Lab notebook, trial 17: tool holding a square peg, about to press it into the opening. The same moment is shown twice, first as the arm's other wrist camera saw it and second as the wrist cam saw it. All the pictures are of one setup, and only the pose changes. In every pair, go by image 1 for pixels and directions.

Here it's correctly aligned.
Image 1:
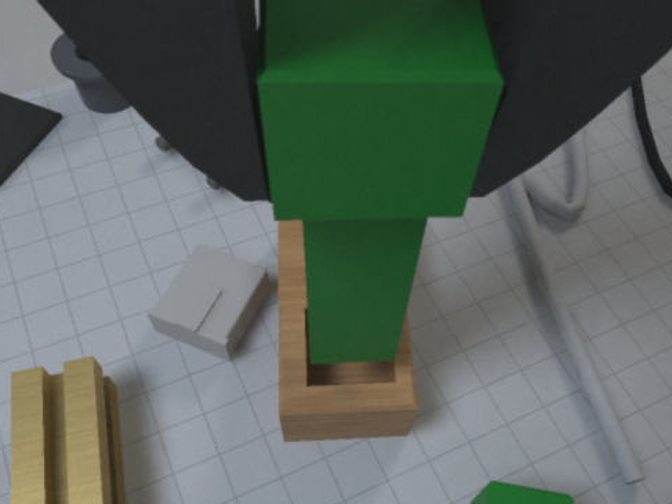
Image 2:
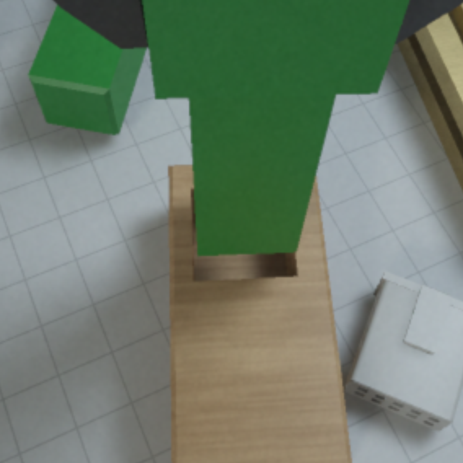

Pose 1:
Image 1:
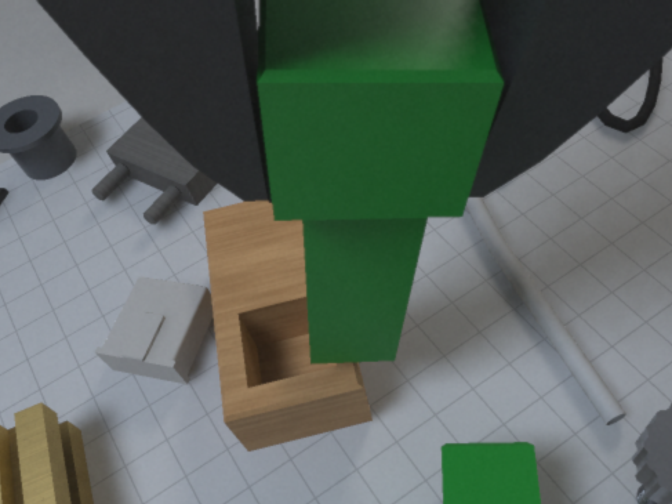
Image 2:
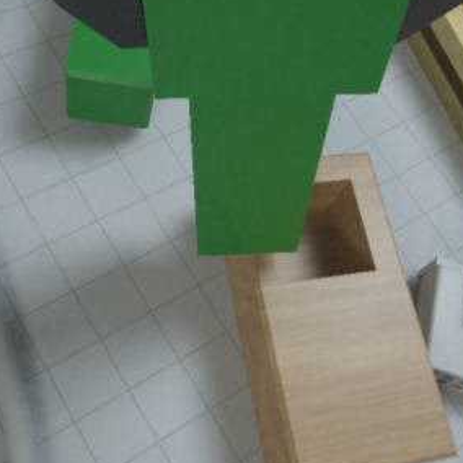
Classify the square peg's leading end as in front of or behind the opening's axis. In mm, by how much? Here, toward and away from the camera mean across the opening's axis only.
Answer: in front, 6.2 mm
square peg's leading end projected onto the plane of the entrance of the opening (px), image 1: [352, 335]
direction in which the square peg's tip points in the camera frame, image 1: [-0.06, 0.47, 0.88]

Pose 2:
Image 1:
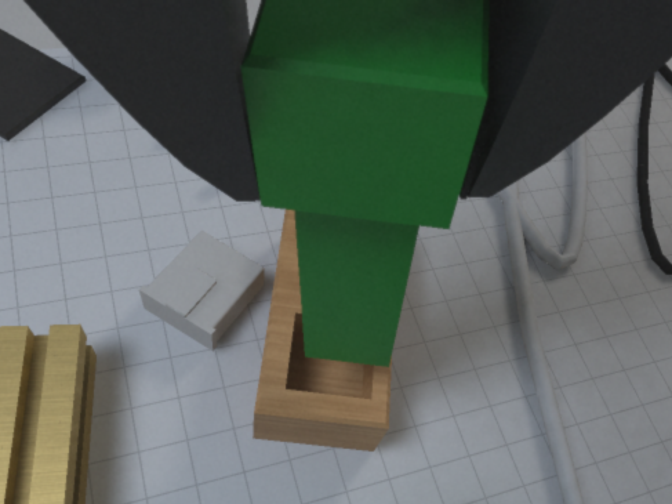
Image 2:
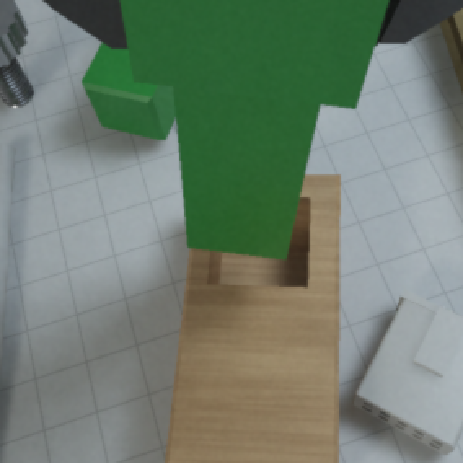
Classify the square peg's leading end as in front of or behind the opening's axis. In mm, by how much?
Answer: behind, 1.5 mm
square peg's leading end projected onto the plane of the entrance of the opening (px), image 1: [343, 353]
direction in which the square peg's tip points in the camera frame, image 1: [-0.06, 0.47, 0.88]

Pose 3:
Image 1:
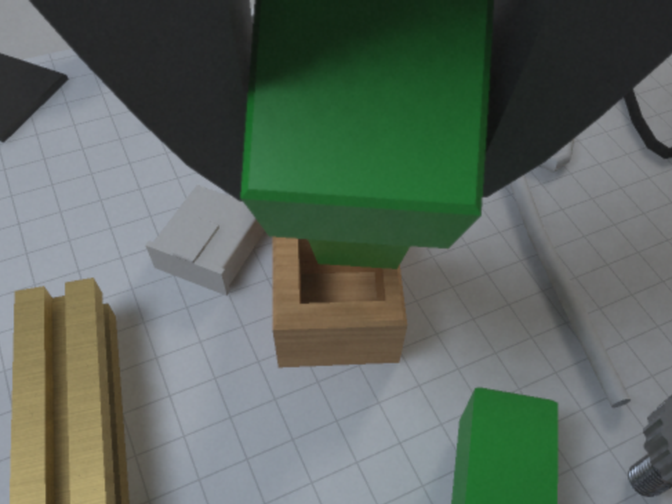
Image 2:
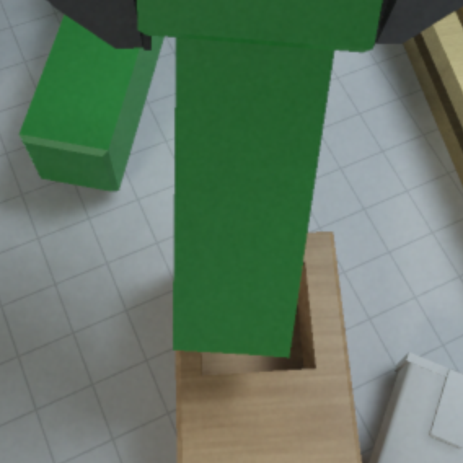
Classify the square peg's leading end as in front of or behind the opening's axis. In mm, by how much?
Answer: behind, 3.9 mm
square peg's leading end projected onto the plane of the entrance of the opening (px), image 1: [358, 256]
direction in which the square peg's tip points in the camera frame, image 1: [-0.03, 0.02, 1.00]

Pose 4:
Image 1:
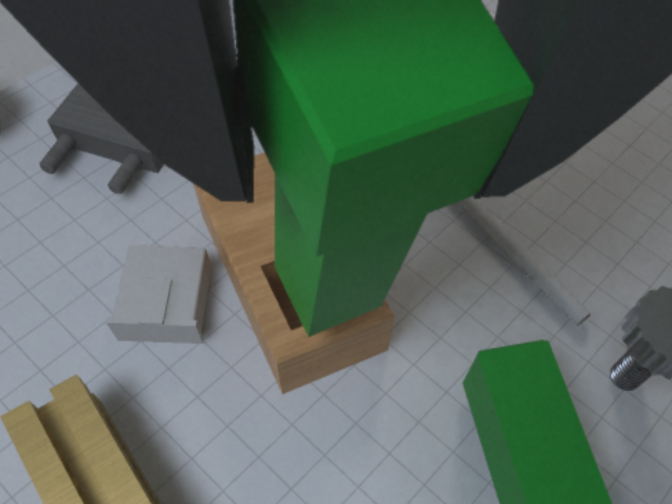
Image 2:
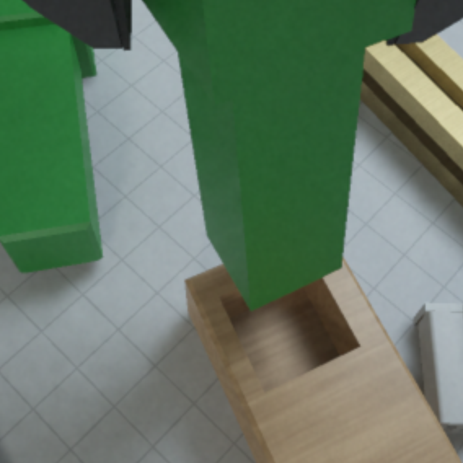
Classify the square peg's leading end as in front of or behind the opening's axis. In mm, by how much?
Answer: in front, 10.0 mm
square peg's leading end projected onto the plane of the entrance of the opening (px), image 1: [327, 313]
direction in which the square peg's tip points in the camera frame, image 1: [-0.15, 0.30, 0.94]
